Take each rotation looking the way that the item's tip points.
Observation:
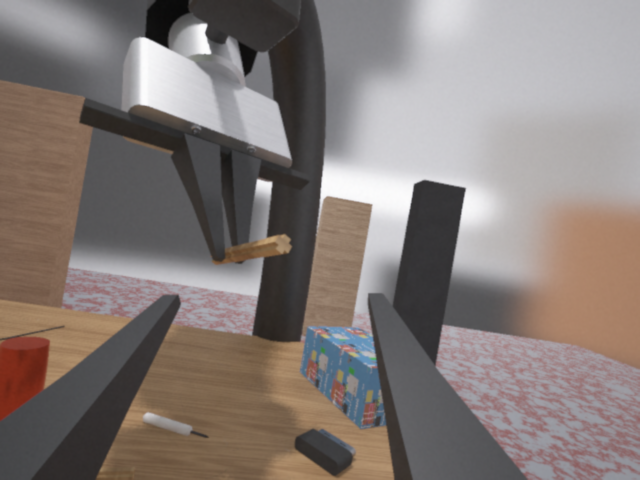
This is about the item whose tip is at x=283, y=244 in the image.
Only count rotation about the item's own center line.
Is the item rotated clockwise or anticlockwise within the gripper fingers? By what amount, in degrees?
31° anticlockwise
